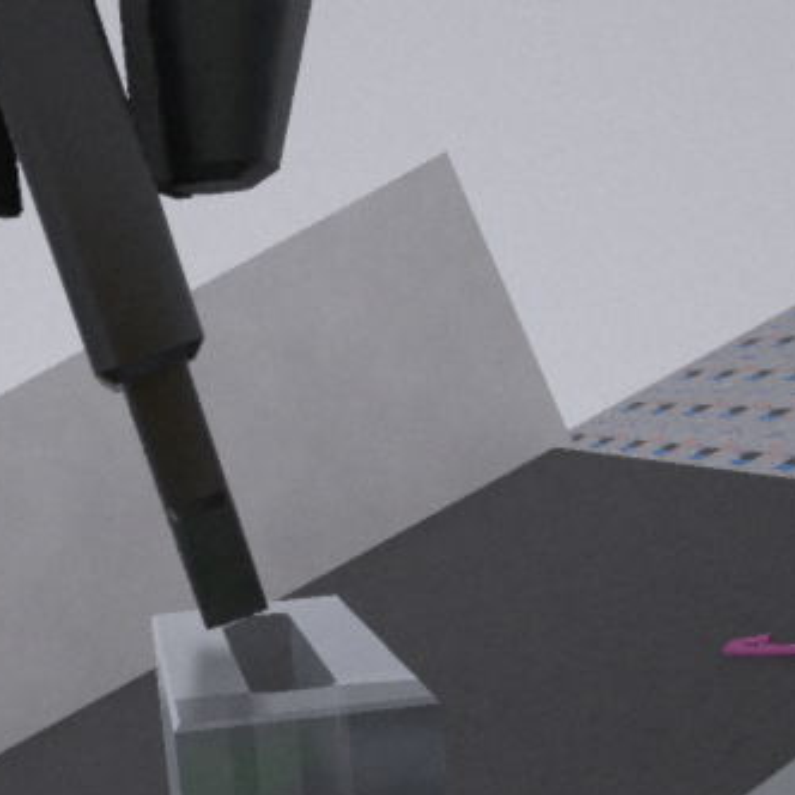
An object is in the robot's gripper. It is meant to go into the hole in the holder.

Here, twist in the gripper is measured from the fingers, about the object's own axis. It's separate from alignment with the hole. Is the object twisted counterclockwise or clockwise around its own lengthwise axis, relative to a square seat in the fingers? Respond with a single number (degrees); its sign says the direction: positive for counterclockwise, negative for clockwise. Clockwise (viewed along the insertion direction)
15
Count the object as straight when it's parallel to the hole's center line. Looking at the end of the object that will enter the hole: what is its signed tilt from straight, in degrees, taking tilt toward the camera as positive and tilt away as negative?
2°
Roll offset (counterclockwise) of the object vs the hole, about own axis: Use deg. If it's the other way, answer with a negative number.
-1
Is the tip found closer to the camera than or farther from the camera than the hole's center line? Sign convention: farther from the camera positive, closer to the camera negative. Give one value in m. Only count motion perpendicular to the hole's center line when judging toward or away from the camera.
0.0029
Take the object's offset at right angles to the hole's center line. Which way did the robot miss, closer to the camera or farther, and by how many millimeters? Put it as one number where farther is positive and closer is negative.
+2.9 mm
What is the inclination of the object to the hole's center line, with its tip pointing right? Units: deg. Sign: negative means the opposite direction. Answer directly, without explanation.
13
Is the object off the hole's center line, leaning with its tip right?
Yes
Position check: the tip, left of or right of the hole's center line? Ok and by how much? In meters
0.0030 m left
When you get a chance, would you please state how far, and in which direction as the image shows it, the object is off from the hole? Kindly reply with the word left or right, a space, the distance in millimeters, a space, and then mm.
left 3.0 mm
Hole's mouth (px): (271, 648)
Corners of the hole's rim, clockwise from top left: (217, 619), (286, 611), (340, 685), (251, 695)
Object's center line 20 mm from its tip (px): (138, 338)
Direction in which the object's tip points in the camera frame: [0.32, 0.92, 0.23]
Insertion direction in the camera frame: [0.09, 0.96, 0.27]
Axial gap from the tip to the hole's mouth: 0.0035 m
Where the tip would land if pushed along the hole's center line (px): (230, 643)
